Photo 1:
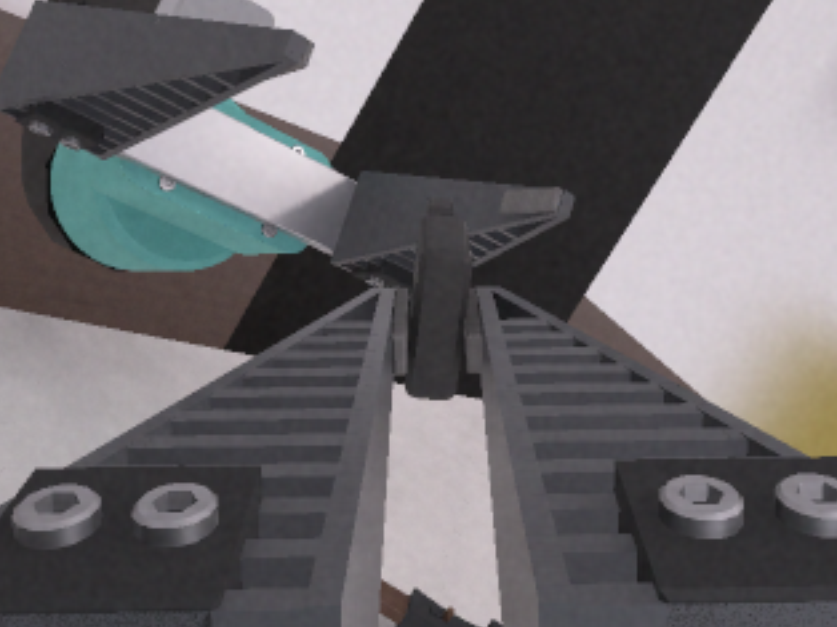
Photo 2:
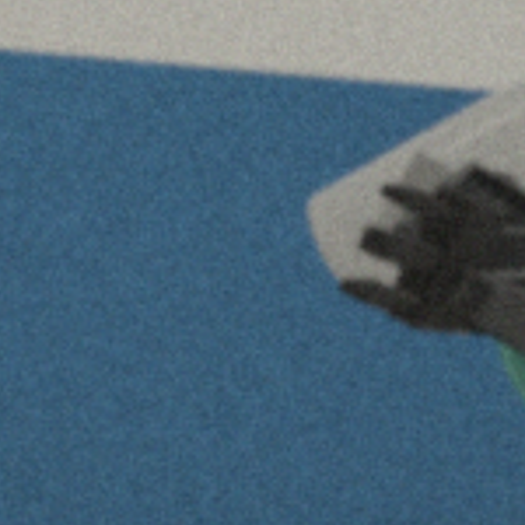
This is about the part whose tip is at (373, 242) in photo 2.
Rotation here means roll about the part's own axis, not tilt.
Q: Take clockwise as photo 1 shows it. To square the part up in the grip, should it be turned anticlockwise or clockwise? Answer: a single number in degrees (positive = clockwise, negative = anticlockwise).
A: -7.4
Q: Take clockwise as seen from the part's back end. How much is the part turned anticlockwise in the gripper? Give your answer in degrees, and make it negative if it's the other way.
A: -7.4
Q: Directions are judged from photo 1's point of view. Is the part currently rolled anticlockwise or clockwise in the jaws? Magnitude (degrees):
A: 7.4 deg clockwise
